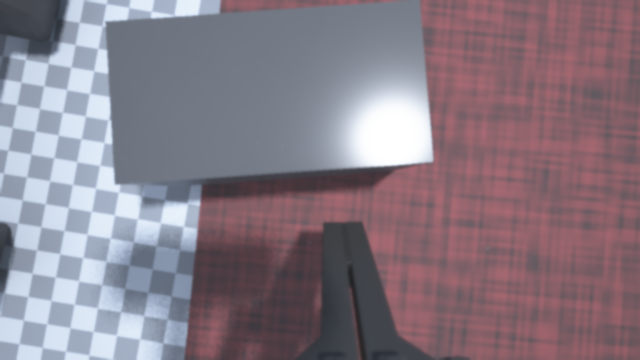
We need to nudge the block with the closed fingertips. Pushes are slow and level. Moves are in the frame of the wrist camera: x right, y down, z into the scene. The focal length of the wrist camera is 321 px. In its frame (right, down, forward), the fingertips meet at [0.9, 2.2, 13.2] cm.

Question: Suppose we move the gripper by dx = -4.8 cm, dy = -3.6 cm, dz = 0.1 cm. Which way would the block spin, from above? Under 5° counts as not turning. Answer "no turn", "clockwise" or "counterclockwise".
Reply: clockwise
